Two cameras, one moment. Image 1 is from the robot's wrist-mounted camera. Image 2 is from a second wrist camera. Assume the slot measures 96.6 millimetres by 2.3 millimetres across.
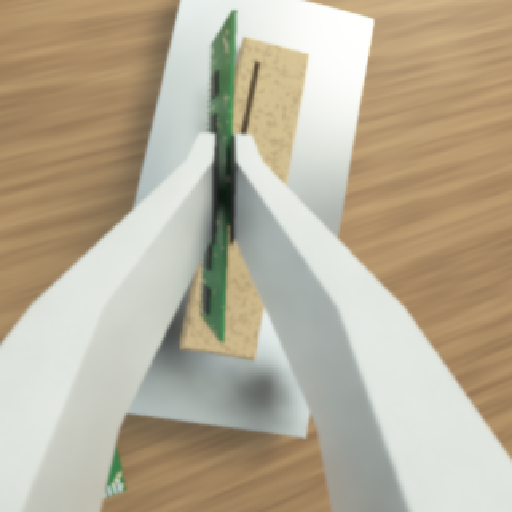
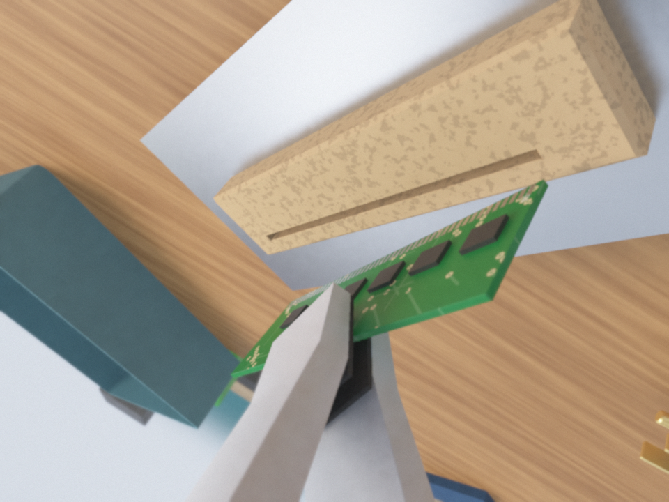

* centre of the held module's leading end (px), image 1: x=206, y=178
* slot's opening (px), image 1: x=234, y=180
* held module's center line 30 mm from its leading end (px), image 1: x=227, y=173
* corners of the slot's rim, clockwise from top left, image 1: x=253, y=65, x=259, y=66, x=213, y=303, x=206, y=302
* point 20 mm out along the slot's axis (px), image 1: x=242, y=173
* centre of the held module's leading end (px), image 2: x=384, y=259
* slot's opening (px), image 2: x=366, y=208
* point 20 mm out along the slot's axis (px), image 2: x=330, y=264
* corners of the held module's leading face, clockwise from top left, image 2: x=295, y=299, x=532, y=184, x=537, y=190, x=298, y=302
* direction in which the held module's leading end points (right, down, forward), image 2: [0.51, -0.61, 0.60]
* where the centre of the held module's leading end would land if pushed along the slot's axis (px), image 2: x=398, y=234
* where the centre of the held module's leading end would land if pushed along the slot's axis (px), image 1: x=205, y=181
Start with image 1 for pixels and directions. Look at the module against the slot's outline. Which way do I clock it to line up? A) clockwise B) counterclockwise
A
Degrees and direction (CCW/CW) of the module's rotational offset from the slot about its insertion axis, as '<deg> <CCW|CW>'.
9.9 CCW
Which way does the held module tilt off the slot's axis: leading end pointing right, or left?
left
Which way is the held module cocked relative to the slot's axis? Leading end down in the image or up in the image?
up
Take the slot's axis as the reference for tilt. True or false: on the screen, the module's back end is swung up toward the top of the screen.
False
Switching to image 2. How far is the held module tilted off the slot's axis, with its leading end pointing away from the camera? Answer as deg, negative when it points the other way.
6.5
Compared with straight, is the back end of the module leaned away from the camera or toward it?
Toward the camera
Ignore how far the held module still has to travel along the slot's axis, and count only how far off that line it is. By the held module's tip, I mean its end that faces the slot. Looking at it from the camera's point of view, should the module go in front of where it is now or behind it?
front
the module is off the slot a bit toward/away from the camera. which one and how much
away, 3.1 mm
